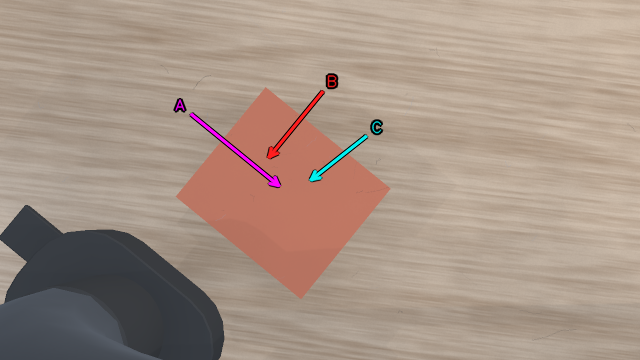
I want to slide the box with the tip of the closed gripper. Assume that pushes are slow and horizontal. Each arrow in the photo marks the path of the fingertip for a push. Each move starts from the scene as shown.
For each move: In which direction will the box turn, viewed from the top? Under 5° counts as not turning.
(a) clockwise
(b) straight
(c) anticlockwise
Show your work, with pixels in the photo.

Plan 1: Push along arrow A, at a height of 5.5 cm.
Center of mass: (286, 195)
Path: (191, 114) to (278, 185)
Looking along the push, its line passes 0.1 cm left of the center of mass.
That leaves almost no lever to turn it.
Answer: b

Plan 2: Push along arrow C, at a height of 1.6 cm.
Center of mass: (286, 195)
Path: (365, 136) to (311, 179)
Looking along the push, its line passes 0.1 cm left of the center of mass.
That leaves almost no lever to turn it.
Answer: b
